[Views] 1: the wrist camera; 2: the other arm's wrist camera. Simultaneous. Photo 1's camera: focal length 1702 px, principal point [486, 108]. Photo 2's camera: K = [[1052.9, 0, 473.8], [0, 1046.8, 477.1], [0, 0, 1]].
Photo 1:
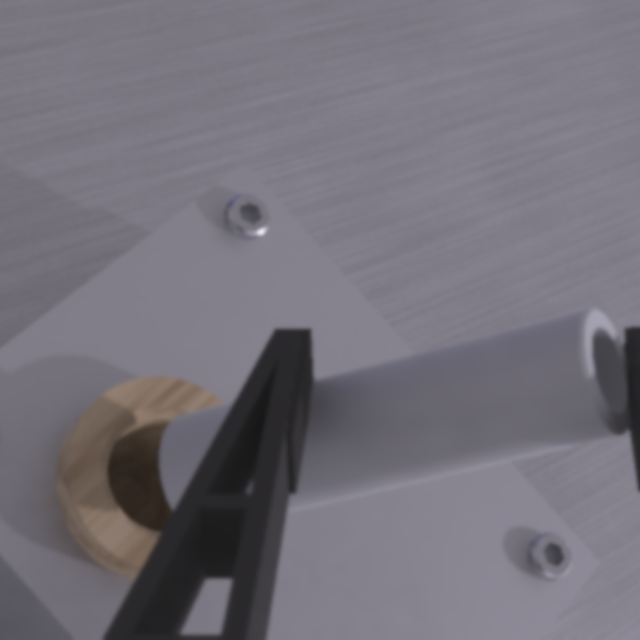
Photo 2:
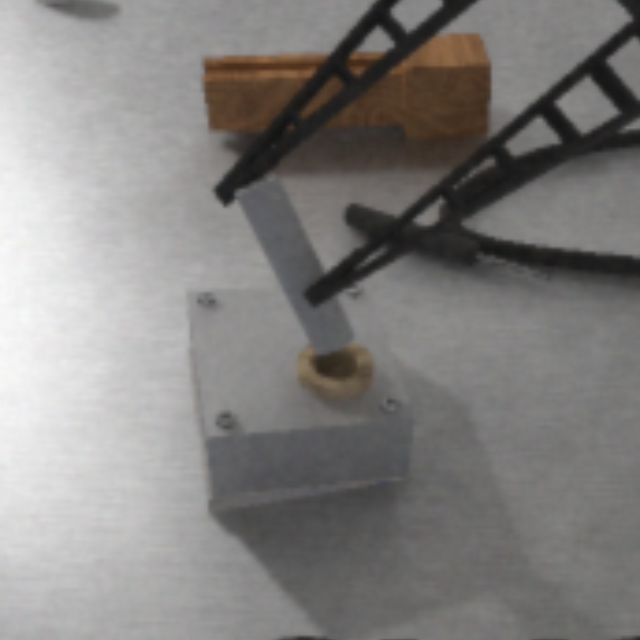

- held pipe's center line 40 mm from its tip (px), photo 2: [268, 209]
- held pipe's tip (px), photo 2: [335, 344]

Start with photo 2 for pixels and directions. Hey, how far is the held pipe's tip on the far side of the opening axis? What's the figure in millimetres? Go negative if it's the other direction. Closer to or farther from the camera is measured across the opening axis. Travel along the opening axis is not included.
2

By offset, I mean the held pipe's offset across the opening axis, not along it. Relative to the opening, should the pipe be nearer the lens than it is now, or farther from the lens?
Nearer
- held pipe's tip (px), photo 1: [194, 472]

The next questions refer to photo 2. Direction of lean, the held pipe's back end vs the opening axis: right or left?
left

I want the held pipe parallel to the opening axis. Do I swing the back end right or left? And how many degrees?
right, 27.0 degrees
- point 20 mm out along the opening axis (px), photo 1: [240, 407]

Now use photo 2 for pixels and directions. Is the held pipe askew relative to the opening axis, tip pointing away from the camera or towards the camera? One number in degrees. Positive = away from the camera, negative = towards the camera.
-20.6

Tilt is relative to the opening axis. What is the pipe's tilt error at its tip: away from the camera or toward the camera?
The tip is off by 20.6° toward the camera.
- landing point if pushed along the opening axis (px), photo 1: [178, 486]
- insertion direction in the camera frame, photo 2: [-0.11, 0.71, 0.69]
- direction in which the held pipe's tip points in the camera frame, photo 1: [-0.89, 0.28, 0.36]
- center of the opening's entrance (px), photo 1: [167, 471]
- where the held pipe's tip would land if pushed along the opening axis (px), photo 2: [335, 358]
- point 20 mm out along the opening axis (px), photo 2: [337, 302]
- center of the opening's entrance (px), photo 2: [335, 362]

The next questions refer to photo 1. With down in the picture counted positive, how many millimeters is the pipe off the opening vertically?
1 mm

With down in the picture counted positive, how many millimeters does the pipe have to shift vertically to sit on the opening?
-1 mm
